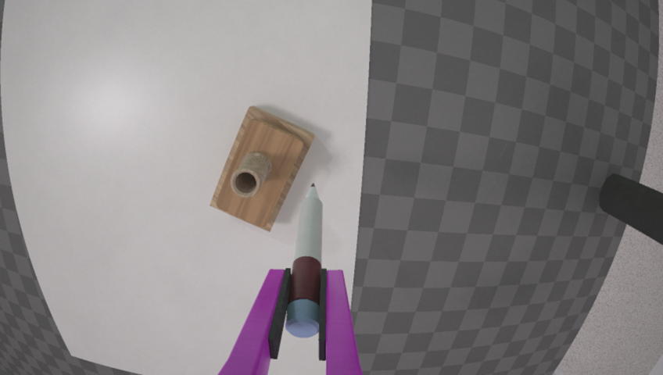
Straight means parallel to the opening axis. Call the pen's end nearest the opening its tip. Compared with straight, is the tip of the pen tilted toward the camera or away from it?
The tip is tilted 12.7° toward the camera.
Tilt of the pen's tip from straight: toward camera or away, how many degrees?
Toward, 12.7°
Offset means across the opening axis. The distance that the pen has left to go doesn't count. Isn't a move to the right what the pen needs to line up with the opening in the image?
No
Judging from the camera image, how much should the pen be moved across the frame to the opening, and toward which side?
35 mm toward the left
